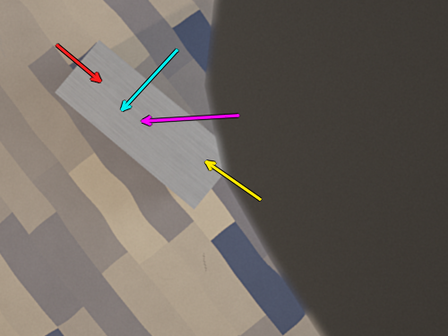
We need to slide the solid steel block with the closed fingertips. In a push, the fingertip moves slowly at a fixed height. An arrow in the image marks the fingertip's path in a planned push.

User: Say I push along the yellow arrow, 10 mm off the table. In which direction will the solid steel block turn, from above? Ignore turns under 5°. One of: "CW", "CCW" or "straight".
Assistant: straight
